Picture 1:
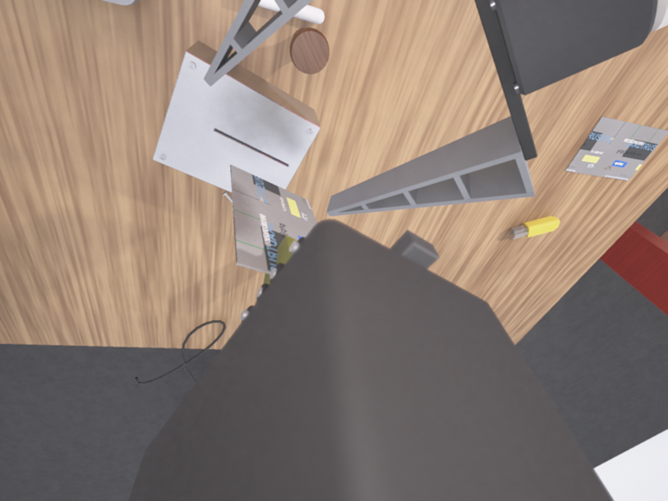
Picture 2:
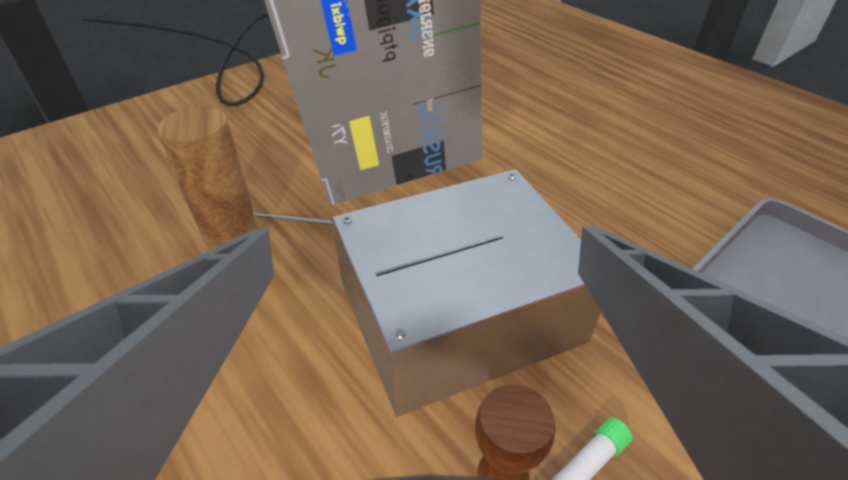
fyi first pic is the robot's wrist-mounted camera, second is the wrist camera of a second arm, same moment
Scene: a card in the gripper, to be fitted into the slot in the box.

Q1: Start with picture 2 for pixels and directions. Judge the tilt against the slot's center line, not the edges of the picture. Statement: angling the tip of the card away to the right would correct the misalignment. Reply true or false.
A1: false

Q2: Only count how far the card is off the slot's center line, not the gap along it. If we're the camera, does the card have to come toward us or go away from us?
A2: away from us

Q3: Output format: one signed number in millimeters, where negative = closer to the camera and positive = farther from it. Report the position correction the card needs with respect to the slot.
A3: 5

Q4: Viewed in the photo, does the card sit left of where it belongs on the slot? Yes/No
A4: Yes

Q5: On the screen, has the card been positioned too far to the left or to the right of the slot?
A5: It has been positioned too far to the left.

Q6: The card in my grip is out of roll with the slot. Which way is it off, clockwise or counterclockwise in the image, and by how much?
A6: Clockwise, by 3°.

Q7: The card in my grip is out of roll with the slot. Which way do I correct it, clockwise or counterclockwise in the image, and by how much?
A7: Counterclockwise, by 3°.

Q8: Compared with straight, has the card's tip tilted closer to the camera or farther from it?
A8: Farther from the camera.

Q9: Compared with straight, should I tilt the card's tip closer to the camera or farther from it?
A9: Closer to the camera.
